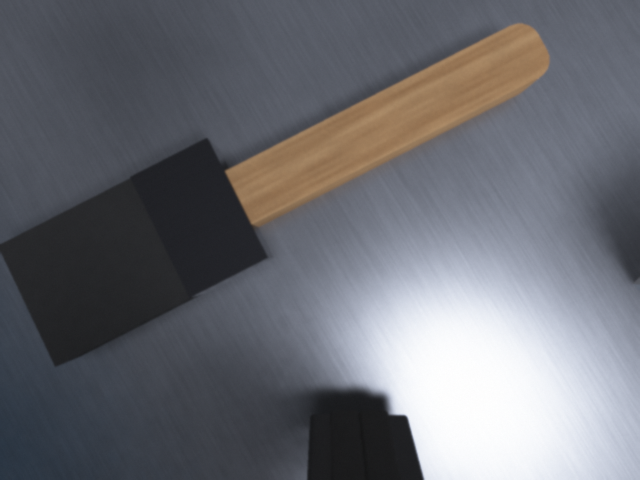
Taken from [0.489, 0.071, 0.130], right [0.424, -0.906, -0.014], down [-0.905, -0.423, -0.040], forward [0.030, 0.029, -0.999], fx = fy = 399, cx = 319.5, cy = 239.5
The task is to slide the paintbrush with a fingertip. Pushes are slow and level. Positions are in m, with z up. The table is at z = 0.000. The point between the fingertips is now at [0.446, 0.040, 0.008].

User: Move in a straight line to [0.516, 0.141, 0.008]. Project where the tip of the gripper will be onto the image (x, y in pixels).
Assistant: [159, 82]

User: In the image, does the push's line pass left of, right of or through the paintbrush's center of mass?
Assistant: Left of it

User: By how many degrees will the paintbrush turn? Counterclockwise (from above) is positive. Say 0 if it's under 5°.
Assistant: -40

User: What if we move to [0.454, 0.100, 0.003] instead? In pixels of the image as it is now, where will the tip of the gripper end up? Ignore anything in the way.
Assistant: [198, 317]

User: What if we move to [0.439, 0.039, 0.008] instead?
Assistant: [353, 453]
